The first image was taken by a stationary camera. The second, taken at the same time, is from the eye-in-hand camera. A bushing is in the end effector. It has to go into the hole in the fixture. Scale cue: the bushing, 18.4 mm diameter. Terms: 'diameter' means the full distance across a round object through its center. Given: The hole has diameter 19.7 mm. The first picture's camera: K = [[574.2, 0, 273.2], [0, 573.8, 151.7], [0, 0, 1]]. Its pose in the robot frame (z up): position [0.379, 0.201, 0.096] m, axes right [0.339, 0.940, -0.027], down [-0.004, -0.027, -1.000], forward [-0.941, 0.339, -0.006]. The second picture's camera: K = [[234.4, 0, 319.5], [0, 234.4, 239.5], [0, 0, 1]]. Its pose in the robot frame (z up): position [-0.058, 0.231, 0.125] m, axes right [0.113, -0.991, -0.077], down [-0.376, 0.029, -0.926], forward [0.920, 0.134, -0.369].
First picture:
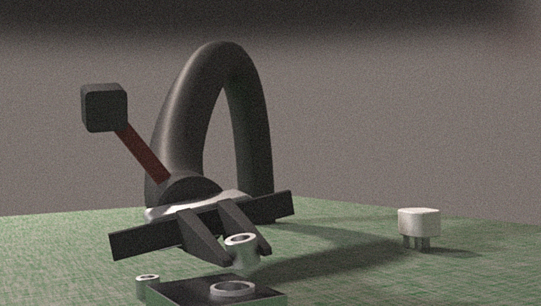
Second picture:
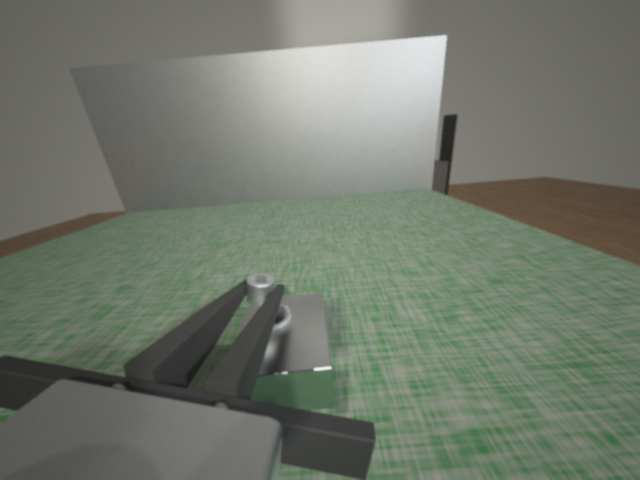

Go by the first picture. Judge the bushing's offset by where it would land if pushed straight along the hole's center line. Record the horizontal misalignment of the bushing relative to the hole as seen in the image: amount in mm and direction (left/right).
7.2 mm right
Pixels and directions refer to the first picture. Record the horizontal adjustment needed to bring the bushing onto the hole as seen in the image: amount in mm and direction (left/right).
7.2 mm left
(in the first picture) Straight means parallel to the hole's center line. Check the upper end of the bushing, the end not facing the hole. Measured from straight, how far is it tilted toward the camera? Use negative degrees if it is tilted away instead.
8°
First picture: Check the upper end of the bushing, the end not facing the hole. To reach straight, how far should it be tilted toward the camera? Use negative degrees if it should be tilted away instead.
-8°
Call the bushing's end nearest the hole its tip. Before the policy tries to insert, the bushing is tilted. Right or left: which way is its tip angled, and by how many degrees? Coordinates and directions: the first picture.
Right, 8 degrees
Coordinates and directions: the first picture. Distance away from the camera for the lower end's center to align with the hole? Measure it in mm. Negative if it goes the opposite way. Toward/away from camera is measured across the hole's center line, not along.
-0.6
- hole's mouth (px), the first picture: (232, 286)
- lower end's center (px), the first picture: (244, 263)
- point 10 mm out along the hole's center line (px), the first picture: (232, 268)
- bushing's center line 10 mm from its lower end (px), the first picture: (241, 246)
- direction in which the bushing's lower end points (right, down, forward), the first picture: [0.16, 0.98, 0.15]
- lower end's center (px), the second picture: (260, 298)
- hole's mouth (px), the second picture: (272, 314)
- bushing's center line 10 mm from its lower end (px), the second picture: (260, 285)
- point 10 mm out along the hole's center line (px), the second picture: (270, 302)
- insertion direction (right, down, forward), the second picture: [0.08, 0.93, 0.37]
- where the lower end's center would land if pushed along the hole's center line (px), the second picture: (263, 313)
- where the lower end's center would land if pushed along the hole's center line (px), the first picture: (245, 285)
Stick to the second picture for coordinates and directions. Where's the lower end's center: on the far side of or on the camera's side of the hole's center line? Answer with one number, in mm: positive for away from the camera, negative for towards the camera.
4.2
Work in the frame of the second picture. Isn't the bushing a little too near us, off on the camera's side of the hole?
No
